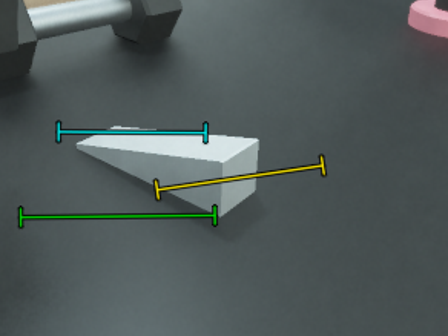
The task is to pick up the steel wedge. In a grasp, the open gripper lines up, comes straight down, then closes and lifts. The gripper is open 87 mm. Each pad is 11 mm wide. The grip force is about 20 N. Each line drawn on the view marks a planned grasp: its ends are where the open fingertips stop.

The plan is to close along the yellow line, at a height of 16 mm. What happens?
It slips out as the fingers close.
